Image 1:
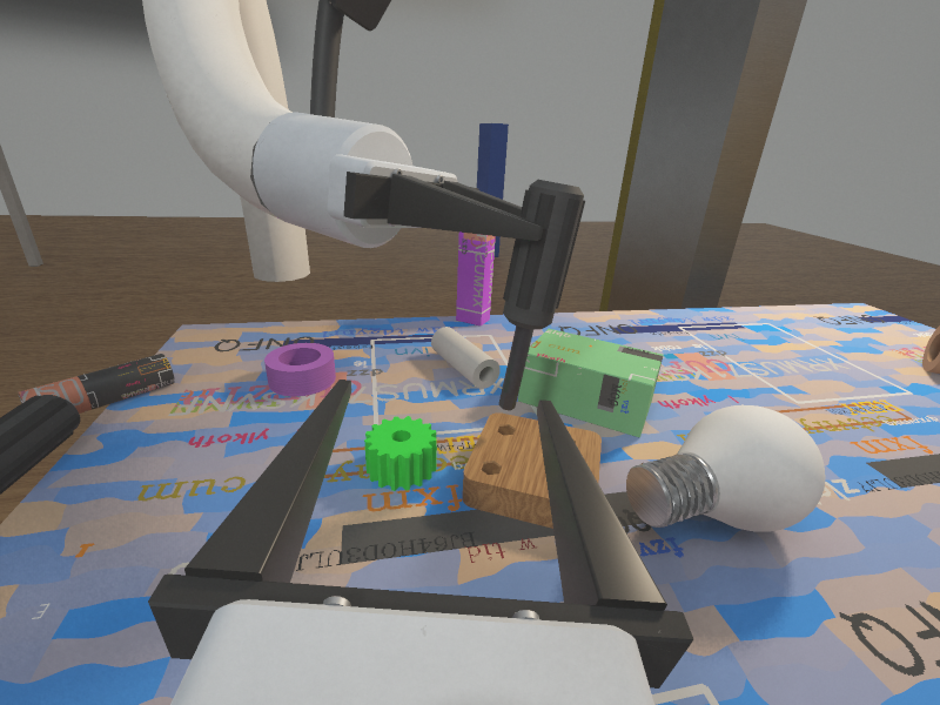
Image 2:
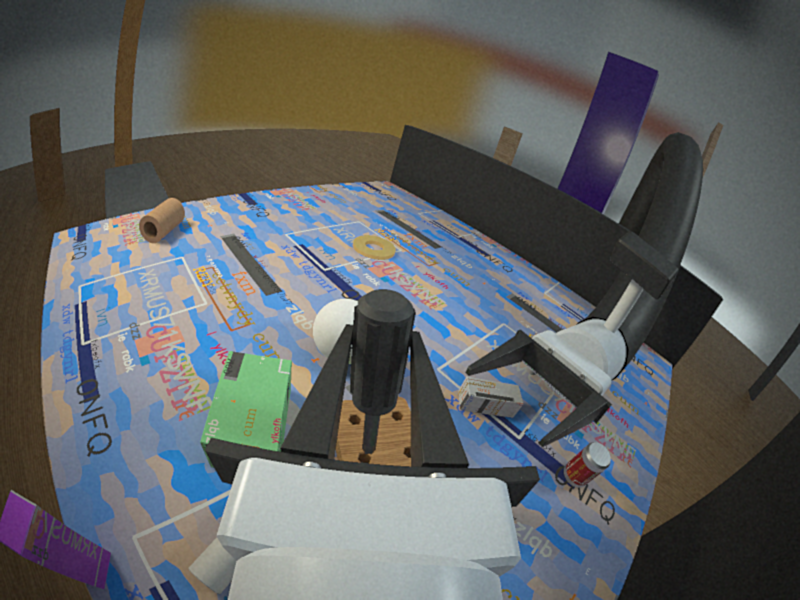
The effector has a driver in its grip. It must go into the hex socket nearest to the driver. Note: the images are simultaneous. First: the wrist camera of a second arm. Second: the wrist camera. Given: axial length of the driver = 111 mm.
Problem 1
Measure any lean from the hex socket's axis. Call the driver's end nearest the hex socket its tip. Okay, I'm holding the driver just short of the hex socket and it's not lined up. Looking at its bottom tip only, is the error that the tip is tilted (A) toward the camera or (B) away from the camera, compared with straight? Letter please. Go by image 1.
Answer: A
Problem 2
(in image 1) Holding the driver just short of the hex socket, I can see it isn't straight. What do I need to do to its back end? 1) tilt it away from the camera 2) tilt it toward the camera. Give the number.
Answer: 2
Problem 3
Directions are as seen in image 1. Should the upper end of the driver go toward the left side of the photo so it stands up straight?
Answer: Yes
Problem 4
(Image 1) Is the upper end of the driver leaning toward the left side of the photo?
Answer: No
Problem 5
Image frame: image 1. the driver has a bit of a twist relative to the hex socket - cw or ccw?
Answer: cw
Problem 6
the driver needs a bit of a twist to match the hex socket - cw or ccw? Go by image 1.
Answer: ccw
